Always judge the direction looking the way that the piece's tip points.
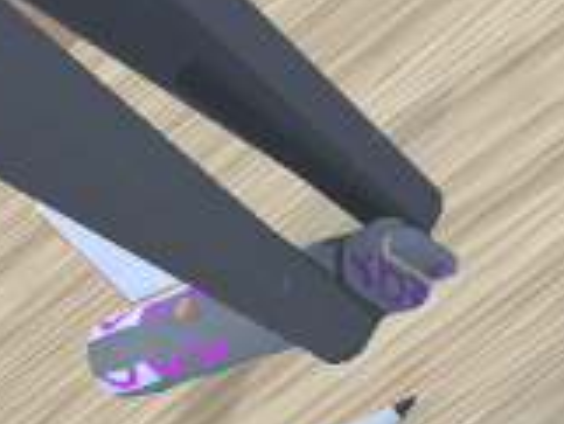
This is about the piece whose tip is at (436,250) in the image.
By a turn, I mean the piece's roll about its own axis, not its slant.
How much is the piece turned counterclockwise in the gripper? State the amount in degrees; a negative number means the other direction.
-17
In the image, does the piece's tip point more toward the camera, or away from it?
toward
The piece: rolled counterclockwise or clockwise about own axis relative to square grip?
clockwise
